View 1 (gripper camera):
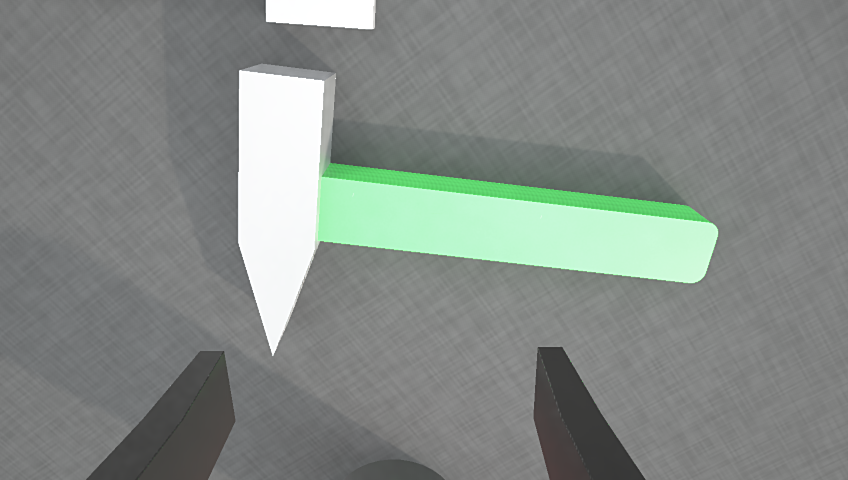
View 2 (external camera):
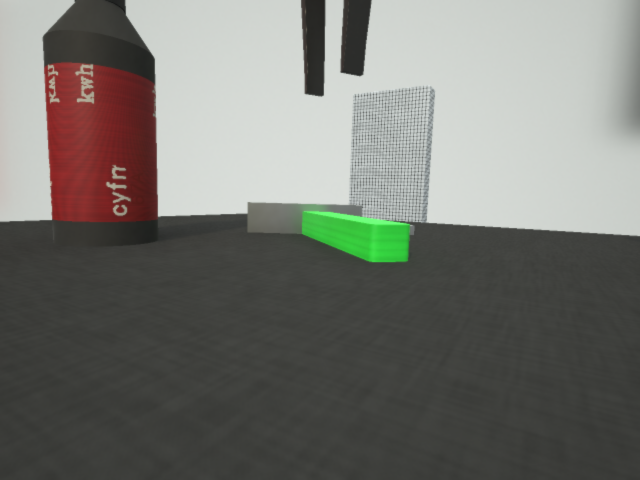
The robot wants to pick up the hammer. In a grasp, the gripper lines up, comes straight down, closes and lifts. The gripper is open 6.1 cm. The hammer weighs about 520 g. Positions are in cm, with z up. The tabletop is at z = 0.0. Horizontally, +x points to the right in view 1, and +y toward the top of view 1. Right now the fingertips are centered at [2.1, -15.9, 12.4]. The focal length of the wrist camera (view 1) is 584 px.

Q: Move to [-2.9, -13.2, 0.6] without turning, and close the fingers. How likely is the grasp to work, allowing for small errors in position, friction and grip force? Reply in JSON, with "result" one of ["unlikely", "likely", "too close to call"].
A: {"result": "likely"}
